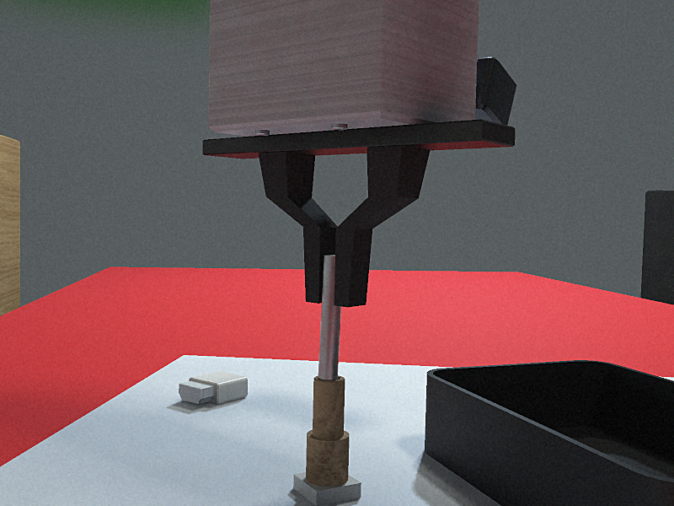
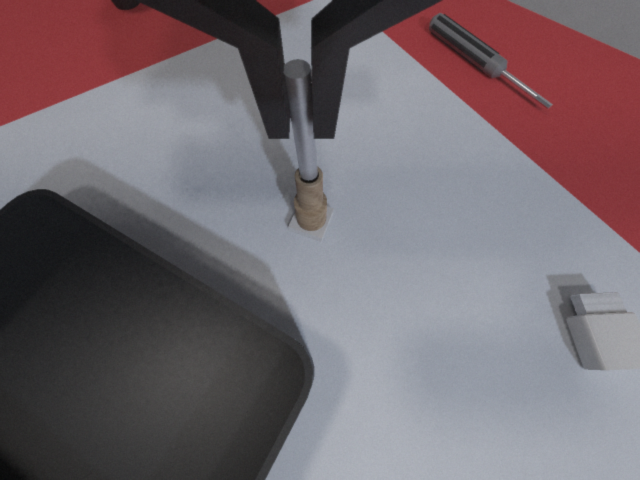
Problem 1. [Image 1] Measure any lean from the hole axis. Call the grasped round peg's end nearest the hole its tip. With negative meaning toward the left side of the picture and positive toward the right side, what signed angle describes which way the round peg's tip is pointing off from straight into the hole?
-2°

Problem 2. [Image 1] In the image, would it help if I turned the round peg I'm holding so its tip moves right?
Yes

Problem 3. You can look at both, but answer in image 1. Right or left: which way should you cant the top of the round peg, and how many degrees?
Left, 2 degrees
